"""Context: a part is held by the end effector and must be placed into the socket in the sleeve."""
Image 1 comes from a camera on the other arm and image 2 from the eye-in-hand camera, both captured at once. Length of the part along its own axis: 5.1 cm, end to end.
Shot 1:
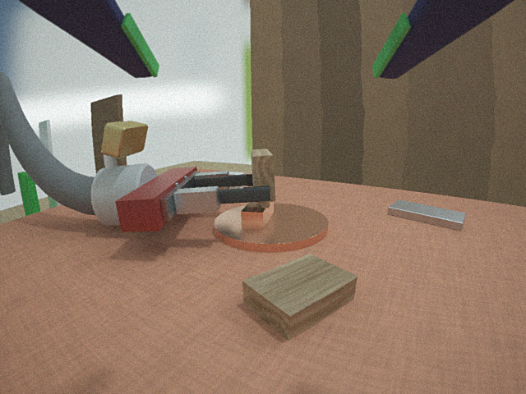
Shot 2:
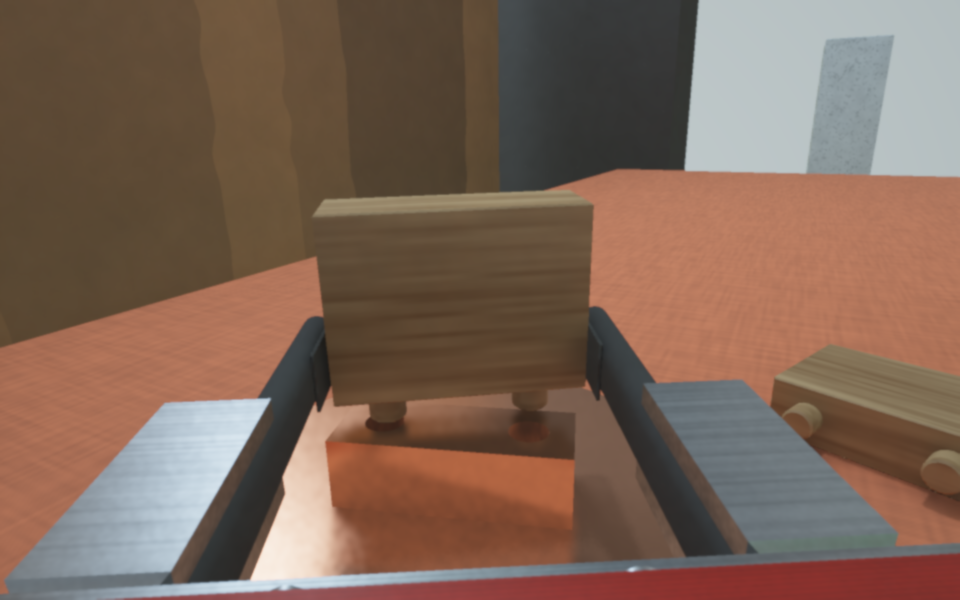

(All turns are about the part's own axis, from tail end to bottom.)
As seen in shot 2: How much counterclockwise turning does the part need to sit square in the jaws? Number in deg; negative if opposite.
-4.4

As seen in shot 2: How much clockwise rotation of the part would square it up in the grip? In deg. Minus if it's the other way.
4.4

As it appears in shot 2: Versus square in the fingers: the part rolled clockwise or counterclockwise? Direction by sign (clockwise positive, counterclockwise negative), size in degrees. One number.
-4.4

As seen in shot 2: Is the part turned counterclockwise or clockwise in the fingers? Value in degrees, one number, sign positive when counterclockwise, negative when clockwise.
4.4
